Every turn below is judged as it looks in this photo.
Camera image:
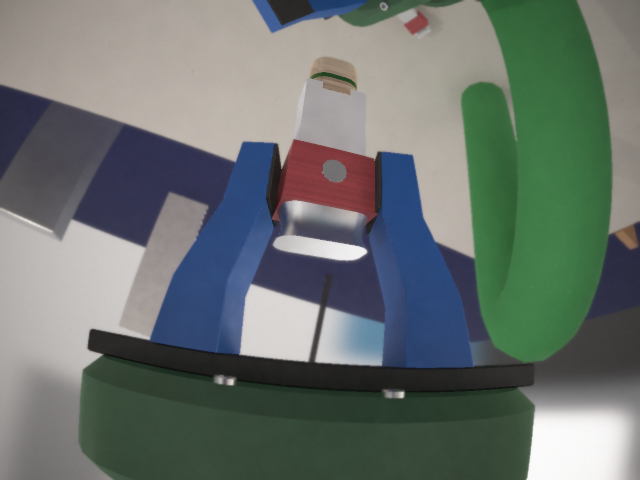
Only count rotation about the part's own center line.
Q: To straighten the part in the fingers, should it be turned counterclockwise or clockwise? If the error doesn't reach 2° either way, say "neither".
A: Counterclockwise
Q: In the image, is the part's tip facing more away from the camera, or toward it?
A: Away
